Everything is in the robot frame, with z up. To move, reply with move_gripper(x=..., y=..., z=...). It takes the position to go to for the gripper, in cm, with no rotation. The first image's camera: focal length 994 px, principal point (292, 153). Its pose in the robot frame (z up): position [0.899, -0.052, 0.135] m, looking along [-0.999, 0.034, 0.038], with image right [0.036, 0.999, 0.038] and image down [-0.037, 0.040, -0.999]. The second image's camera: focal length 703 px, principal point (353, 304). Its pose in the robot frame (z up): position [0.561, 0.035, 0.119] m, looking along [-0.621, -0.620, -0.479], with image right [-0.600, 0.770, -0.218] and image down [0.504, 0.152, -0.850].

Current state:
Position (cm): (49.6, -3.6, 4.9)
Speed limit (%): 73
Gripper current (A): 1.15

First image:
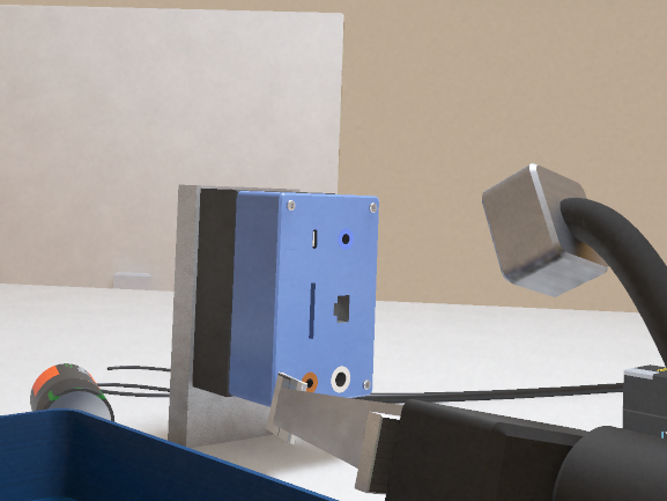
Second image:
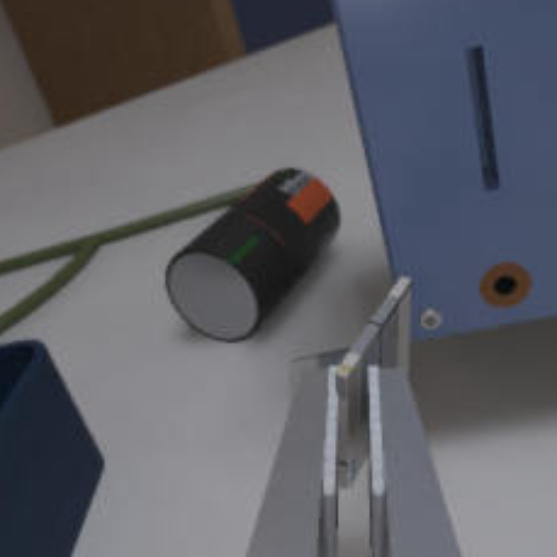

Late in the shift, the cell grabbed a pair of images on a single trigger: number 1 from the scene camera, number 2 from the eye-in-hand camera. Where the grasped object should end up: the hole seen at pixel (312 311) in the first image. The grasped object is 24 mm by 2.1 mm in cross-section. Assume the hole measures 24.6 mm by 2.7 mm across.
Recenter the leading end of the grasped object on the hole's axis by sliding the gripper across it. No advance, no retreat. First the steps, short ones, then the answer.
Now at (49.6, -3.6, 4.9)
Move by (-1.2, 1.6, 3.7)
x: 49.6 - 1.2 = 48.4
y: -3.6 + 1.6 = -2.0
z: 4.9 + 3.7 = 8.6
Answer: move_gripper(x=48.4, y=-2.0, z=8.6)
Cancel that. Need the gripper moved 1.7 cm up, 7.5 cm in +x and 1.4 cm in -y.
move_gripper(x=57.1, y=-5.0, z=6.6)
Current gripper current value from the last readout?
1.15 A
